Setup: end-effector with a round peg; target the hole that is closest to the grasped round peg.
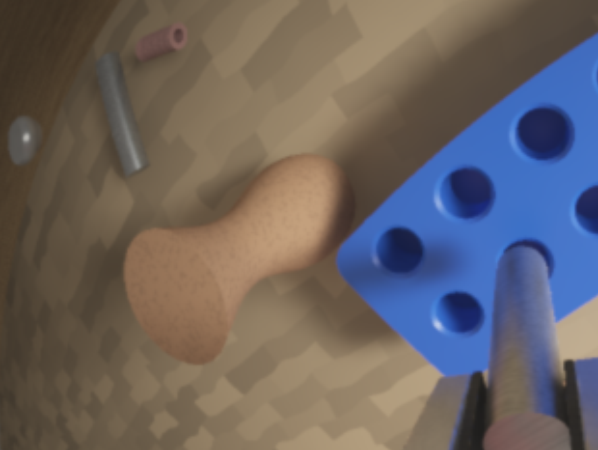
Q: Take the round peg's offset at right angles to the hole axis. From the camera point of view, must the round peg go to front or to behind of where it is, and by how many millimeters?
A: To behind, 5.1 mm

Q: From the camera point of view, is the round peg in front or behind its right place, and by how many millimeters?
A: In front, 5.1 mm

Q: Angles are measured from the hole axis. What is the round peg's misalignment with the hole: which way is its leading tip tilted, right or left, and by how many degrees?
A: Left, 3 degrees

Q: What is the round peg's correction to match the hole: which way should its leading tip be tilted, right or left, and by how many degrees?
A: Right, 3 degrees

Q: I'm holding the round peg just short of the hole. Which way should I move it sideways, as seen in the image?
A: Right.

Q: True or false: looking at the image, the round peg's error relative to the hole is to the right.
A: False
